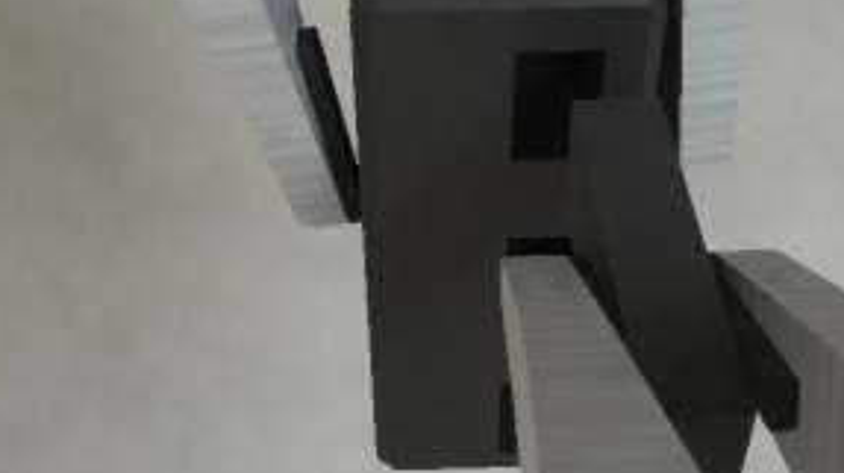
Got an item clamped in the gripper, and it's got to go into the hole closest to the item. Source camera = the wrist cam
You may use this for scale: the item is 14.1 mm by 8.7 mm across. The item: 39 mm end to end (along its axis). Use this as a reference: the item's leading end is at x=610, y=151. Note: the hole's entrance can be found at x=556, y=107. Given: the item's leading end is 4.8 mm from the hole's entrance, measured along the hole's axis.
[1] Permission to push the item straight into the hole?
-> No. Move the item 4.6 mm to the left and 3.1 mm nearer to the camera. Then push it straight in.
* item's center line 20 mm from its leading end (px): x=646, y=297
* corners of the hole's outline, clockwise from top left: x=515, y=52, x=606, y=49, x=595, y=158, x=510, y=161
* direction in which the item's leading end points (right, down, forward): [-0.06, -0.66, 0.75]
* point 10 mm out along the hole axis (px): x=567, y=171
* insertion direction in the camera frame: [-0.03, -0.66, 0.75]
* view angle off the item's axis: 43.1 deg
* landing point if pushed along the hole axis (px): x=604, y=121
